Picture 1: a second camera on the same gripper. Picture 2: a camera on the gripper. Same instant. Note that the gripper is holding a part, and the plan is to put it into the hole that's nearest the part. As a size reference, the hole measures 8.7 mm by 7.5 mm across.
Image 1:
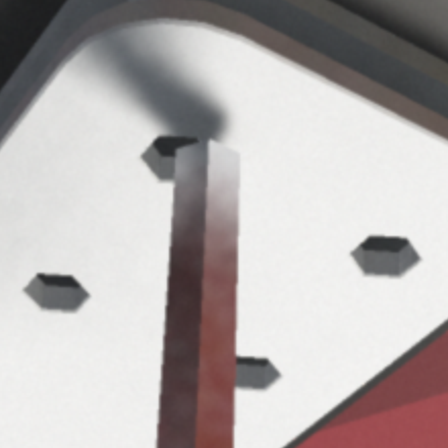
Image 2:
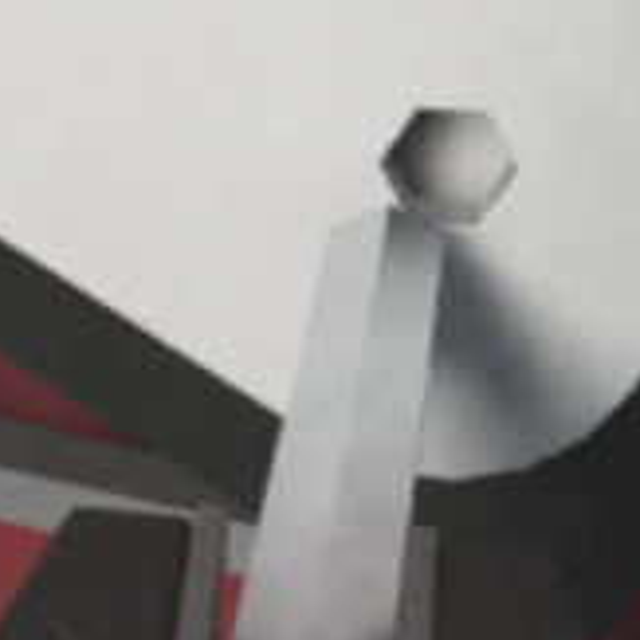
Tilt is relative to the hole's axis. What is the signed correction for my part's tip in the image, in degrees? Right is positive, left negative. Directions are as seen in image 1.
2°
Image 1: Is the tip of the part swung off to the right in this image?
No.
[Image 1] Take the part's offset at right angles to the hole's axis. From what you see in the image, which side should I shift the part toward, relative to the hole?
The left
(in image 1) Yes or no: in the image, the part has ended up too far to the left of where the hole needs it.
No
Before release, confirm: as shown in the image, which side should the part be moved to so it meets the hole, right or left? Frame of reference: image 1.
Left
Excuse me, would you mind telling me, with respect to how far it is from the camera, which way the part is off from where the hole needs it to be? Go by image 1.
Too near the camera
